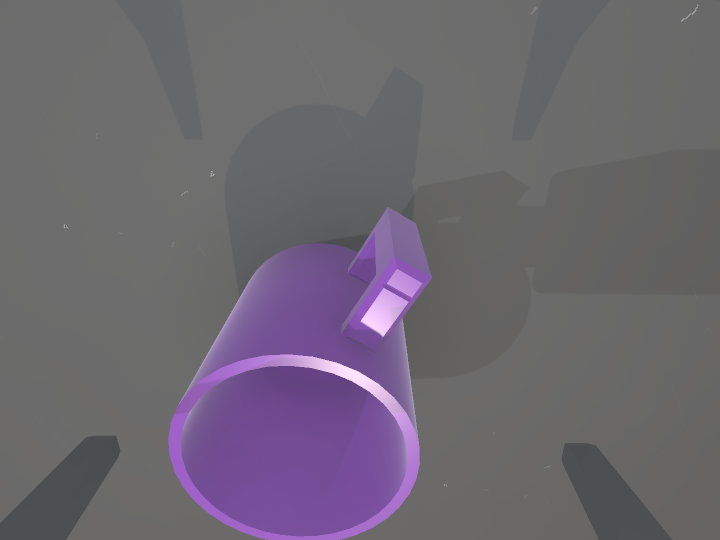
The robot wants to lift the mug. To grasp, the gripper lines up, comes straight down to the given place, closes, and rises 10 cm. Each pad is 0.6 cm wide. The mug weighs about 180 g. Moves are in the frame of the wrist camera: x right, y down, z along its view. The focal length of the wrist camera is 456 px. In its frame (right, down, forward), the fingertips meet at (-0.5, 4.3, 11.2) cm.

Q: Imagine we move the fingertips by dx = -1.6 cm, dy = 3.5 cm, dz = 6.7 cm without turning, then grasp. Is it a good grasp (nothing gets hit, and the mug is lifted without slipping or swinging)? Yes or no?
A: No
